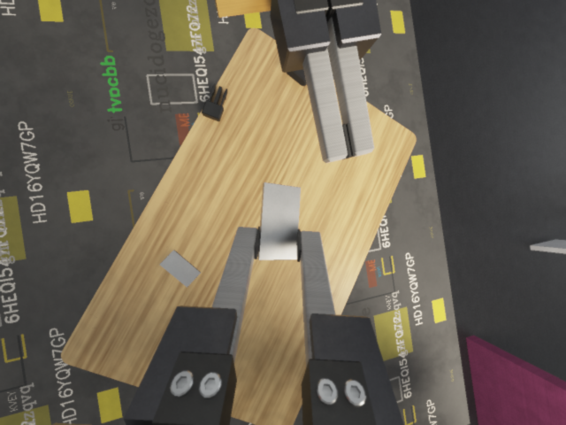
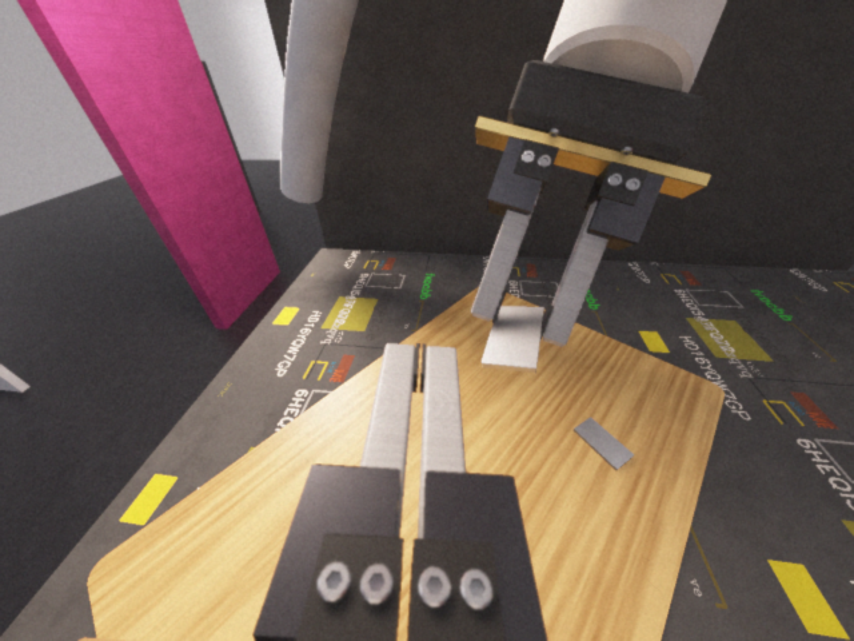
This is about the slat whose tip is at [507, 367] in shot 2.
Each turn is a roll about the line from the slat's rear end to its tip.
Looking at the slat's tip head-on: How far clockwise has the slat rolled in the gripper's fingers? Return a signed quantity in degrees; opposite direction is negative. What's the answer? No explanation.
-23
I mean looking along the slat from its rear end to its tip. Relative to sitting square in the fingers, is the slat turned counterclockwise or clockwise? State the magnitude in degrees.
Clockwise, 23 degrees
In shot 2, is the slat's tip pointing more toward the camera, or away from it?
Toward
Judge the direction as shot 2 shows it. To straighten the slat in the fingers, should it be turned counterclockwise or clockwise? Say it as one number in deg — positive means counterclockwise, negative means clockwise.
-23
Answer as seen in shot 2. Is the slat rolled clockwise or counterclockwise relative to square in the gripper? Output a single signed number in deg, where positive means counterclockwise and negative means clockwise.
23
